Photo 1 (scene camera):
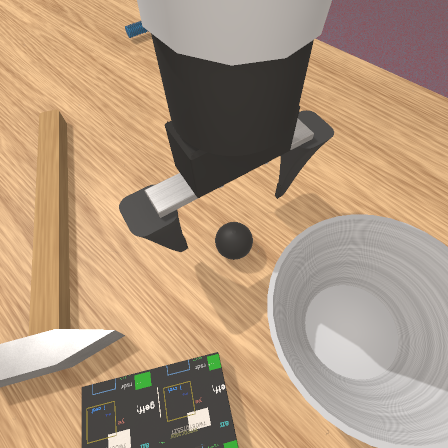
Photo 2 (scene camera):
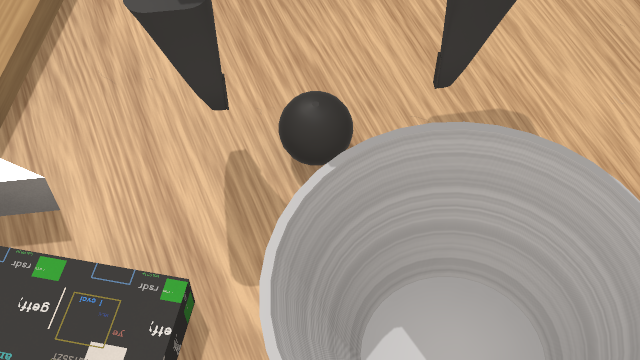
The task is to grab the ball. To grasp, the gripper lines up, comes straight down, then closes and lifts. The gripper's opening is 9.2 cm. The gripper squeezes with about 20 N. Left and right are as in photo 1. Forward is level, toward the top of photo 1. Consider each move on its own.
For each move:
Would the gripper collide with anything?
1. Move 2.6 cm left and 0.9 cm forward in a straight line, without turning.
No
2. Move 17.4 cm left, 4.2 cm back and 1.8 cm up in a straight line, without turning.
No
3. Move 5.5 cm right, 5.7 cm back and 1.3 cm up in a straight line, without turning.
Yes
